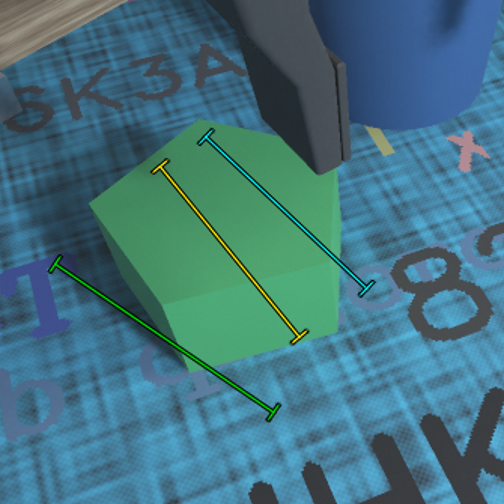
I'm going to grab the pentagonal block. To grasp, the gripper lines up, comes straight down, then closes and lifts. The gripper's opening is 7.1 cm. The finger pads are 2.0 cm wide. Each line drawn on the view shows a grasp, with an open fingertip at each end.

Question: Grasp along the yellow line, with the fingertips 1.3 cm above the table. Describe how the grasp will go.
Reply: It's held firmly, and lifts cleanly.
